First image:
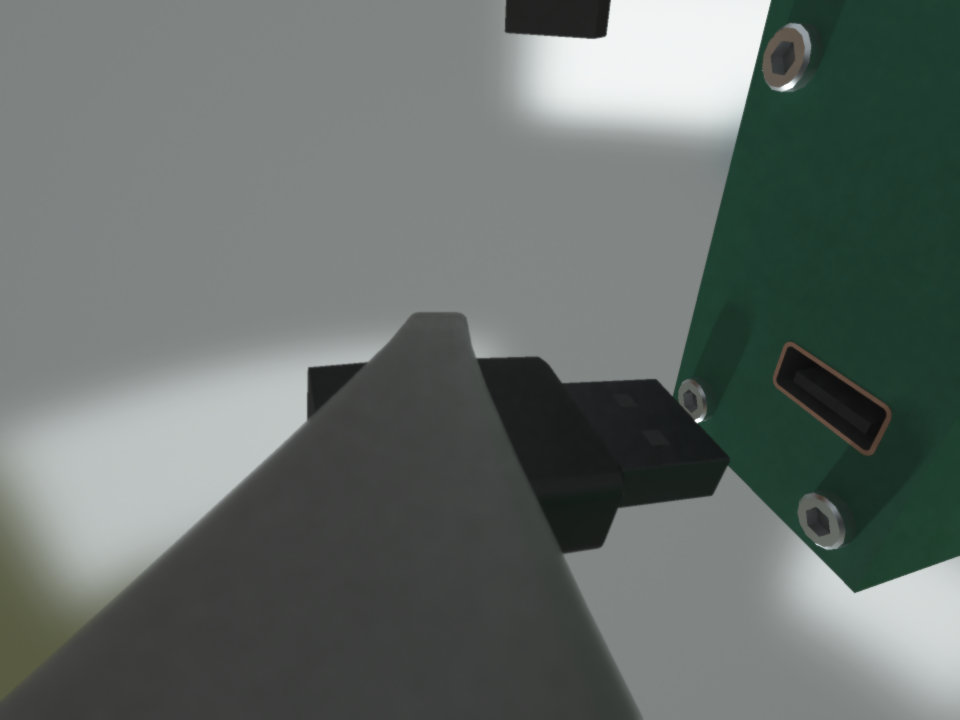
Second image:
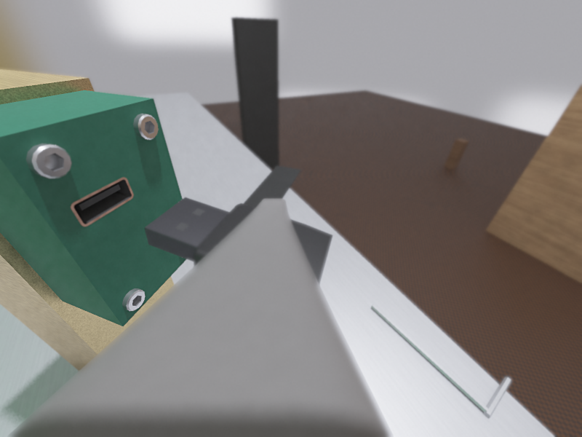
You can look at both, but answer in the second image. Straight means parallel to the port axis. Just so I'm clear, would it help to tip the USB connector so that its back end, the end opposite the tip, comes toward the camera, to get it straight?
Yes
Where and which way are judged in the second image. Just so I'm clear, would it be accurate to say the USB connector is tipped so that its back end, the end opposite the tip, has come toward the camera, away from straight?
No
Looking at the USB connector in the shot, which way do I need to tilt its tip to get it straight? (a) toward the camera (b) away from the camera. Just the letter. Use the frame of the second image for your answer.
b
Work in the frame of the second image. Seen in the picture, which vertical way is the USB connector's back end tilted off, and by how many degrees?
Down, 5°
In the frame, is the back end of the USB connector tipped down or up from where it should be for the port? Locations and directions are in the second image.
down
